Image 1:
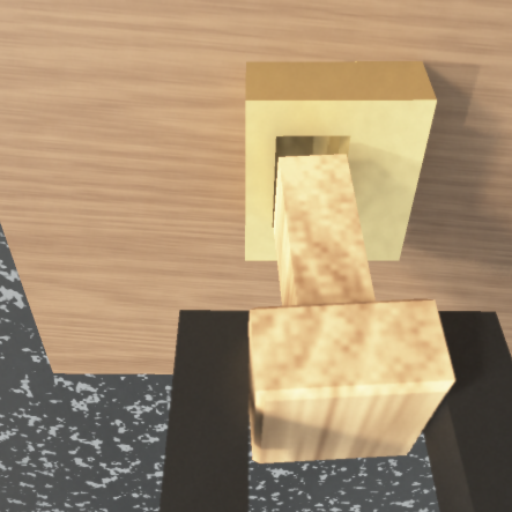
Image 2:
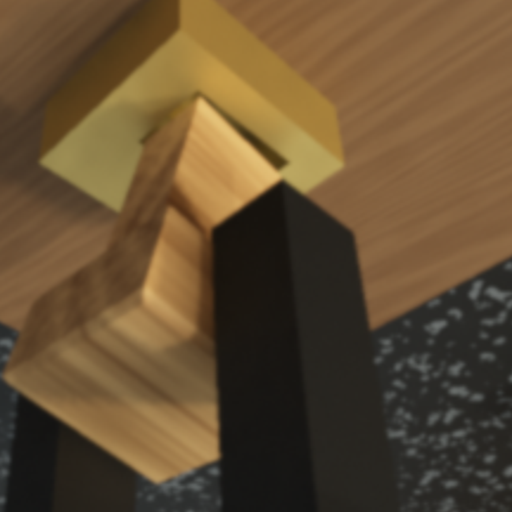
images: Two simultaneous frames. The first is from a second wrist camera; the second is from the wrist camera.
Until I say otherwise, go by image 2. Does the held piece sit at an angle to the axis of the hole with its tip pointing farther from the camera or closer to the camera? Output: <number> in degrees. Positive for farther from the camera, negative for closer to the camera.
6
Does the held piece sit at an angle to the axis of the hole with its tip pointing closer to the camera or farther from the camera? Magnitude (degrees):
farther, 6°
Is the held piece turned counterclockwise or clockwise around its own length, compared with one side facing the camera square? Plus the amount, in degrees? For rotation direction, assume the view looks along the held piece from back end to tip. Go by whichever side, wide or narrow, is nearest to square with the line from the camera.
clockwise, 33°
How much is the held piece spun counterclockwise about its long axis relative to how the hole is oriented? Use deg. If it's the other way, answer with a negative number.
0
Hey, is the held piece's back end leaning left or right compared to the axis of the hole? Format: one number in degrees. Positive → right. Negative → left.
-11
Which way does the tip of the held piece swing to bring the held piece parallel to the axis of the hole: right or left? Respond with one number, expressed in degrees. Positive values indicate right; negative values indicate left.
-11
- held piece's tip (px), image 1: (307,193)
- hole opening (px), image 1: (308,184)
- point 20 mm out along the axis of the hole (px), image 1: (316,259)
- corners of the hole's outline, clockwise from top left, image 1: (276,136), (350,135), (338,227), (272,227)
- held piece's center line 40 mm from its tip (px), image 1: (338,400)
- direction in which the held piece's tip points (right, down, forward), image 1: [-0.06, -0.87, 0.49]
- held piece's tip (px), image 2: (216,161)
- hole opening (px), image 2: (215,152)
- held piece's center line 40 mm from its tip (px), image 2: (159,372)
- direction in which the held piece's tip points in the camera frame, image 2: [0.20, -0.75, 0.63]
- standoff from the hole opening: 2.4 mm
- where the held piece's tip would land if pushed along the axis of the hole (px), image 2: (215,150)
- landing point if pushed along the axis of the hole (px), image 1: (306,186)
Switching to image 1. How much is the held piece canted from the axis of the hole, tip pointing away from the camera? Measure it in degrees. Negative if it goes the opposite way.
-12
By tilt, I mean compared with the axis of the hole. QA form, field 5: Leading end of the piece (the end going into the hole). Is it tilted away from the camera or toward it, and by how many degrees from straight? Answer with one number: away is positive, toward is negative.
-12°
